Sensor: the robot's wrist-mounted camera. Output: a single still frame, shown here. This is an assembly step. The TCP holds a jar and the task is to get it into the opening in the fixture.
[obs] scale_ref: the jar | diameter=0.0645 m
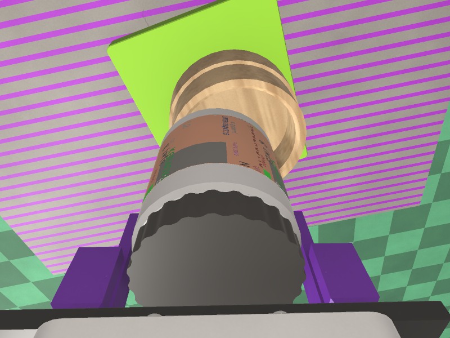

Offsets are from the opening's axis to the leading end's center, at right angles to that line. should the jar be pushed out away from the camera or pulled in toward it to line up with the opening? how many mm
pulled in toward the camera, 4 mm
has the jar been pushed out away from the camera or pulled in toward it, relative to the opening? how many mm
pushed out away from the camera, 4 mm
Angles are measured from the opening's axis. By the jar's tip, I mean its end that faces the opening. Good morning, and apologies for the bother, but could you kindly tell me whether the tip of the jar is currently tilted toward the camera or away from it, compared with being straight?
Away
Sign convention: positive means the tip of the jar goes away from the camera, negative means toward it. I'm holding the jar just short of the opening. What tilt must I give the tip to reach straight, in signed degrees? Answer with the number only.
-6.2
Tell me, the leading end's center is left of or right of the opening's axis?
Left
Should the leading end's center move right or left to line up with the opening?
Right
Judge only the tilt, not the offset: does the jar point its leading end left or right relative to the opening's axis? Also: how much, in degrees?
2.7° right
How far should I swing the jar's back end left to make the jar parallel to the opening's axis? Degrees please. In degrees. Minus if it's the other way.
-2.7
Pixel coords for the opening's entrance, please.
(239, 144)
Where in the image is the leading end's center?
(216, 160)
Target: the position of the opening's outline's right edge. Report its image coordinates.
(296, 134)
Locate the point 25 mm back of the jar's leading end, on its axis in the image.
(216, 185)
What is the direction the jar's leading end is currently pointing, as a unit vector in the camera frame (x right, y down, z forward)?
[-0.03, -0.52, 0.85]
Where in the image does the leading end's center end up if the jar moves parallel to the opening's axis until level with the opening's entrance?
(215, 155)
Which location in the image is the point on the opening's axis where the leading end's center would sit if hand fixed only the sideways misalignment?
(240, 149)
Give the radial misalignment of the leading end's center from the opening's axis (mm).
15
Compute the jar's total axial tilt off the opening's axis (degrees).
6.8
